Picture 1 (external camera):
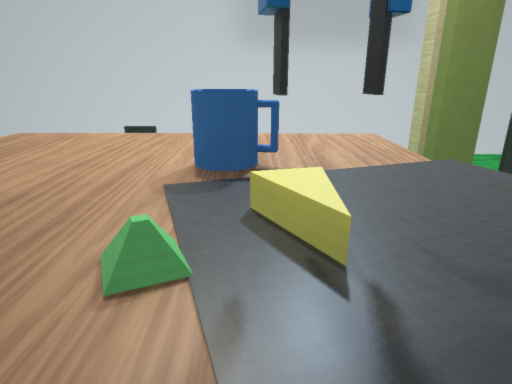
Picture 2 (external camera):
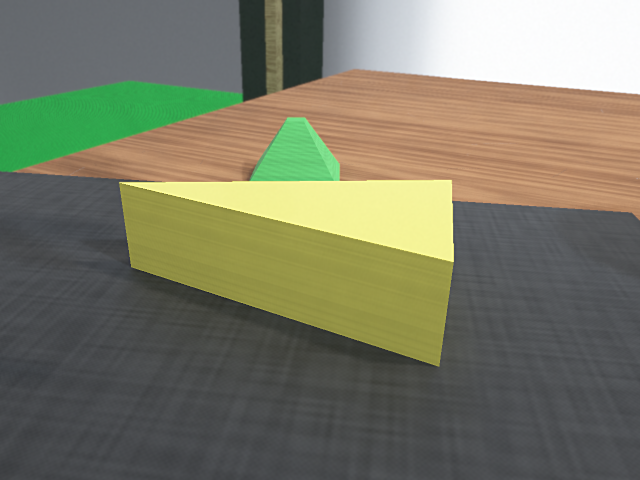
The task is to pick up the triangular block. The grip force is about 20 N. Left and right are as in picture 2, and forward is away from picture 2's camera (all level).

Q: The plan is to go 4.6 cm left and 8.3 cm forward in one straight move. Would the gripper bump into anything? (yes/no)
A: no
